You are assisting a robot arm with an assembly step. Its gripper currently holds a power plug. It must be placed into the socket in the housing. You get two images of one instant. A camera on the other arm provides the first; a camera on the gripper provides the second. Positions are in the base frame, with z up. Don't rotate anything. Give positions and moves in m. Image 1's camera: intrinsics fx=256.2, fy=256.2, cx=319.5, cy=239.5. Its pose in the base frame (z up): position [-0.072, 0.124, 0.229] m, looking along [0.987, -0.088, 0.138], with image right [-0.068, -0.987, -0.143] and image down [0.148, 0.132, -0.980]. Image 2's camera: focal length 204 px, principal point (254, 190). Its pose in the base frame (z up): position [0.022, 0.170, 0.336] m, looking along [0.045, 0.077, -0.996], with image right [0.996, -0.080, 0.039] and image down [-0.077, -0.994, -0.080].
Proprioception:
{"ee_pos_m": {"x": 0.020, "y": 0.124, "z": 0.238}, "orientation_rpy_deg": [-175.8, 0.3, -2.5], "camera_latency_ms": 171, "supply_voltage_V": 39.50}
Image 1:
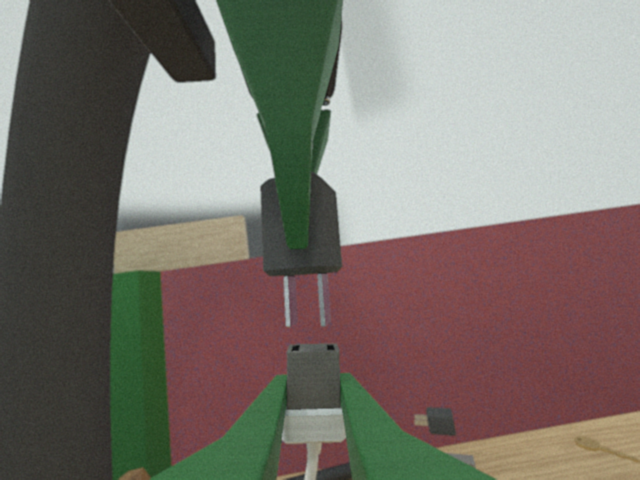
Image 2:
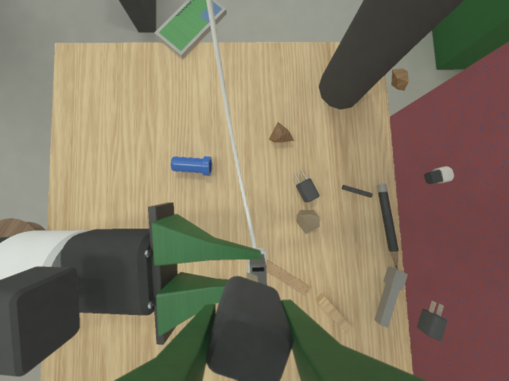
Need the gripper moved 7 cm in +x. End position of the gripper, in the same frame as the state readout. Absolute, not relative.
{"x": 0.090, "y": 0.124, "z": 0.238}
